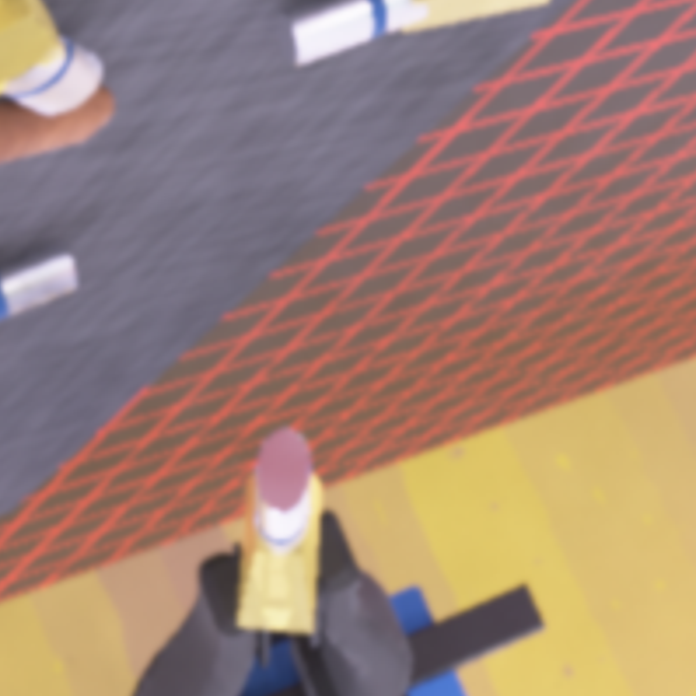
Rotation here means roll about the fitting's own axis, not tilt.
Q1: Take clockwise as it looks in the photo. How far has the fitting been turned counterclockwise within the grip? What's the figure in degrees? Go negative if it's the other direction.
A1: -27
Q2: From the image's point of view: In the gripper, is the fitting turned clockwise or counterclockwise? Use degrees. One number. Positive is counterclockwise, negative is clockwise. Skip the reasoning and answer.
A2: -27
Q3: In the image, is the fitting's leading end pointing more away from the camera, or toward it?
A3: toward
